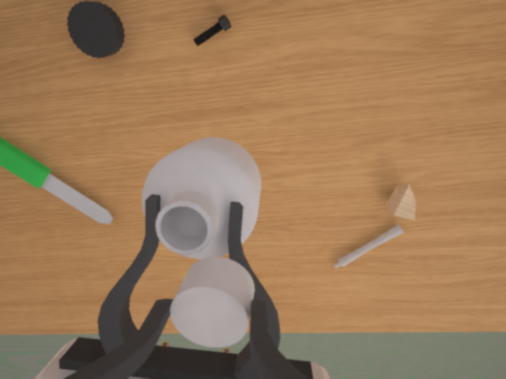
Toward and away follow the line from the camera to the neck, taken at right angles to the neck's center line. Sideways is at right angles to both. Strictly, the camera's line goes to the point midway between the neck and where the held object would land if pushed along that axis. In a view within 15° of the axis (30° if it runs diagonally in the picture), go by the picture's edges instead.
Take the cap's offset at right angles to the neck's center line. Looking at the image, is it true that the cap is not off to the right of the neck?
No
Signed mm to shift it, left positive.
21.7 mm
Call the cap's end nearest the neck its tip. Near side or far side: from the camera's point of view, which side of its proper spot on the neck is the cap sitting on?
Far side
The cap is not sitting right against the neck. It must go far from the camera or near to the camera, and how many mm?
Near to the camera, by 14.1 mm.
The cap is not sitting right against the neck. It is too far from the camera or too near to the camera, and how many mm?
Too far from the camera, by 14.1 mm.
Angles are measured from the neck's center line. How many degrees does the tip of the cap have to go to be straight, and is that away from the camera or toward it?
9°, away from the camera
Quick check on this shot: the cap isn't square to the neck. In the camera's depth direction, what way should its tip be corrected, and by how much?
Away from the camera, 9°
